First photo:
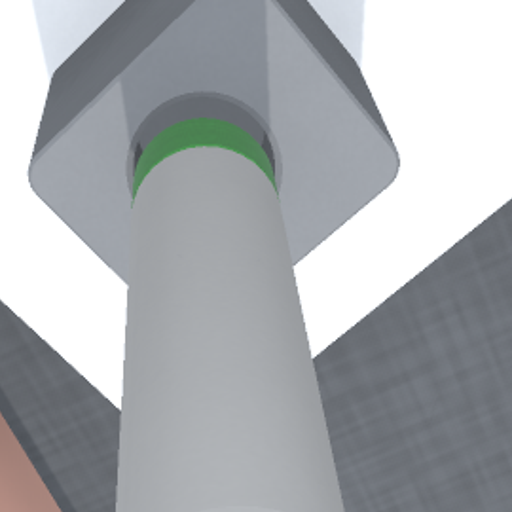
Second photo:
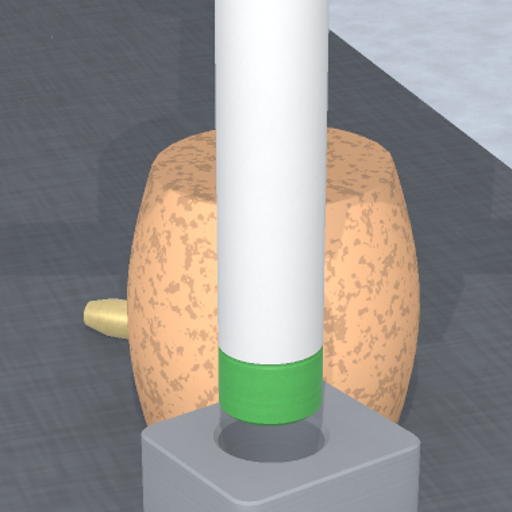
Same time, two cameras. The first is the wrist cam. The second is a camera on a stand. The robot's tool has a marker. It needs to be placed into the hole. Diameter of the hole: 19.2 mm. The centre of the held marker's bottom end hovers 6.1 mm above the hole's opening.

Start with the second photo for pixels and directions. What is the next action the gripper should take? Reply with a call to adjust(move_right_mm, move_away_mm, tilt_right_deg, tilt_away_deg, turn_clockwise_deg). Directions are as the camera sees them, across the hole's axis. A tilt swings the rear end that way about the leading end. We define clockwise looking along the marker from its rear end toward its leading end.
adjust(0.2, 0.0, 0, 0, 0)
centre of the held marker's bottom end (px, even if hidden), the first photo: [204, 187]
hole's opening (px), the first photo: [204, 171]
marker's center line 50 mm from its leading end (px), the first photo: [217, 356]
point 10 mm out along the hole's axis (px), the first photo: [206, 197]
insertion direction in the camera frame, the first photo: [-0.06, -0.58, 0.81]
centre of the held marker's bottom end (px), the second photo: [270, 404]
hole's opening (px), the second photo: [271, 434]
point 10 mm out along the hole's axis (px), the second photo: [271, 385]
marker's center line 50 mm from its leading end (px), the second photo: [271, 139]
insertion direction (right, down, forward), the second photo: [0.06, 0.87, 0.48]
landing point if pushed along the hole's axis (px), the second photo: [270, 434]
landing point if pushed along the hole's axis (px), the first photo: [202, 172]
